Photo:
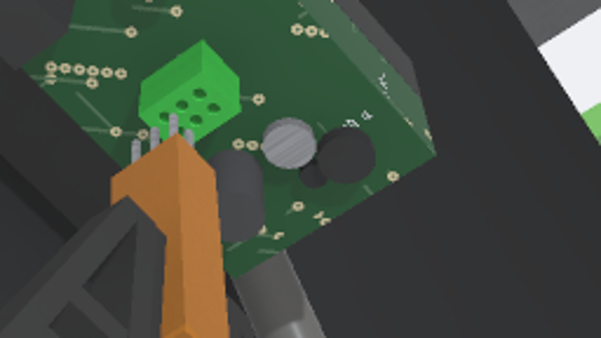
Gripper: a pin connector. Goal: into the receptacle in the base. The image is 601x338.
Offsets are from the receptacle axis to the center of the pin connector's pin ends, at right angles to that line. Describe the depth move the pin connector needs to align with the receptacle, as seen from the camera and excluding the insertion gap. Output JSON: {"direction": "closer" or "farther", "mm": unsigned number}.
{"direction": "farther", "mm": 3}

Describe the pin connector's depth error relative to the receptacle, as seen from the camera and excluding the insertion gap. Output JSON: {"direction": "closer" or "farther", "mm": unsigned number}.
{"direction": "closer", "mm": 3}

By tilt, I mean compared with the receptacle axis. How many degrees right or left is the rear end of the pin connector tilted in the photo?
3° right.

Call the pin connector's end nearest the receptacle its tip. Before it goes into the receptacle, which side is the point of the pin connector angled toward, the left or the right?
It's angled toward the left.

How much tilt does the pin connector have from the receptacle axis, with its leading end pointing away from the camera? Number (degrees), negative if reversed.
1

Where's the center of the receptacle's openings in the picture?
(189, 113)

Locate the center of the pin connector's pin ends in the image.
(162, 138)

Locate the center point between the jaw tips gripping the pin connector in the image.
(170, 269)

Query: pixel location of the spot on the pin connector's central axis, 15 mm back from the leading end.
(164, 228)

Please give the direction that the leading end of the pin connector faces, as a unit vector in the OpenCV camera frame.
[0.00, -0.39, 0.92]

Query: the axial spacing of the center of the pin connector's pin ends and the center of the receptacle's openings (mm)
9

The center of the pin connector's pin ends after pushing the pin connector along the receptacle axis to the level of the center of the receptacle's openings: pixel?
(165, 92)
